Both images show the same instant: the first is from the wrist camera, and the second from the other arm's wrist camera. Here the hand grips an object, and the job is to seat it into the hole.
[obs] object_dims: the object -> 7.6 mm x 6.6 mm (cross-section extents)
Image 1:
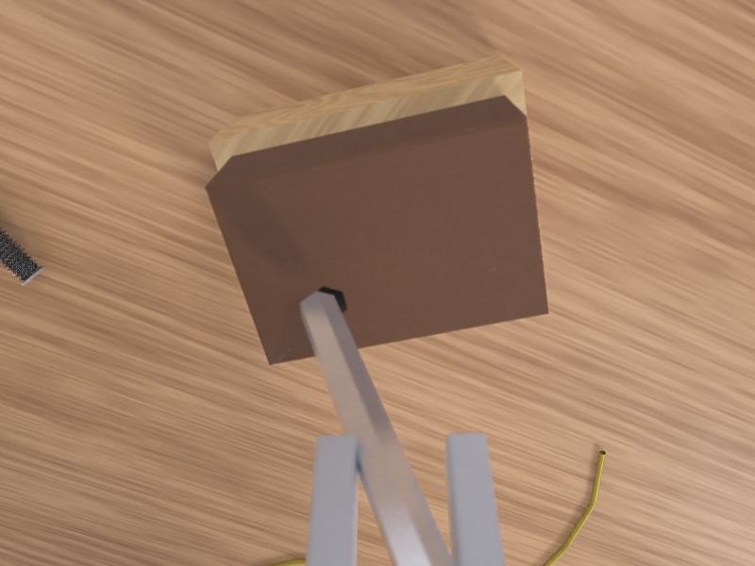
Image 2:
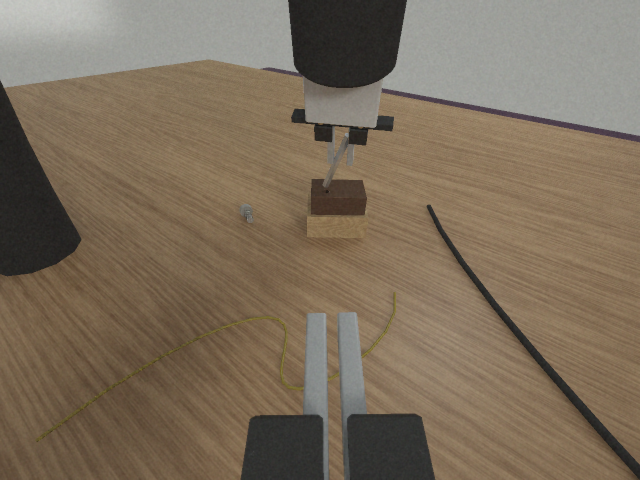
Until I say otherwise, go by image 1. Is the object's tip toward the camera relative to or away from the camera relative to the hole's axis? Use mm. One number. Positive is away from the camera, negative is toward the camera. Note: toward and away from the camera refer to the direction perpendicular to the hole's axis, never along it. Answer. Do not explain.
-2.3
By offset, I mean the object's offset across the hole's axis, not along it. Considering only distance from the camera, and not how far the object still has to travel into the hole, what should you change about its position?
Move it farther from the camera
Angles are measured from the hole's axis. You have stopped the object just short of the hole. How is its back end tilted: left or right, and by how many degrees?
Right, 21°
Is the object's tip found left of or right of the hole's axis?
Left
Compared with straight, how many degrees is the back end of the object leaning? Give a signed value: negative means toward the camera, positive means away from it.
+7°
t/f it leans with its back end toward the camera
false
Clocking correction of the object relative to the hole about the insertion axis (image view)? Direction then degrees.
CCW 11 deg
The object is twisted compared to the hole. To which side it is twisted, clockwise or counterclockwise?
Clockwise
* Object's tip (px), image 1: [317, 306]
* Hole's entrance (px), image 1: [327, 304]
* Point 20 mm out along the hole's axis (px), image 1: [318, 359]
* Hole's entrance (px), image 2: [326, 191]
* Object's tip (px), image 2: [325, 185]
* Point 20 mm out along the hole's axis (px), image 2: [326, 174]
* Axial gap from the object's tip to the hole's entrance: 5.9 mm
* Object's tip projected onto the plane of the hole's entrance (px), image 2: [325, 189]
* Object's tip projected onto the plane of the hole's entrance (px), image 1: [320, 292]
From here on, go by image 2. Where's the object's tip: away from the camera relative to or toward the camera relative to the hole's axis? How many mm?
Away, 2.8 mm
